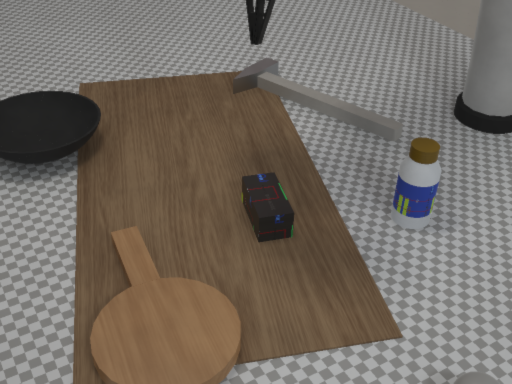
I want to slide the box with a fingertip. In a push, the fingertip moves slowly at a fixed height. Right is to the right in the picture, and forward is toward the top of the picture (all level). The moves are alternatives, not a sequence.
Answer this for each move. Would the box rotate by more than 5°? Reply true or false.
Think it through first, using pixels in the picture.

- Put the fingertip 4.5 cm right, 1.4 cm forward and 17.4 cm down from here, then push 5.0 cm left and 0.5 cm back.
Center of mass: (266, 206)
Path: (294, 192) to (248, 194)
Looking along the push, its line passes 2.4 cm right of the center of mass.
Pushing on the right turns it counterclockwise.
Answer: true

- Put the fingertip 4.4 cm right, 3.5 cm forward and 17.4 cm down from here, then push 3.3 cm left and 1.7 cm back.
Center of mass: (266, 206)
Path: (292, 180) to (262, 189)
Looking along the push, its line passes 3.0 cm right of the center of mass.
Pushing on the right turns it counterclockwise.
Answer: true

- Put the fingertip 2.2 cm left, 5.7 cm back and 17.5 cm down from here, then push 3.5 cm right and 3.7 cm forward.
Center of mass: (266, 206)
Path: (229, 234) to (264, 211)
Looking along the push, its line passes 0.2 cm right of the center of mass.
The fingertip meets that side 32° from head-on, so it slides along it, and the force ends up right of the center of mass.
That turns it counterclockwise.
Answer: true

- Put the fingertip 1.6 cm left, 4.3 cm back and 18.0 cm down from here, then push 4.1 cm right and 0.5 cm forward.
Center of mass: (266, 206)
Path: (236, 229) to (277, 227)
Looking along the push, its line passes 2.5 cm right of the center of mass.
Pushing on the right turns it counterclockwise.
Answer: true
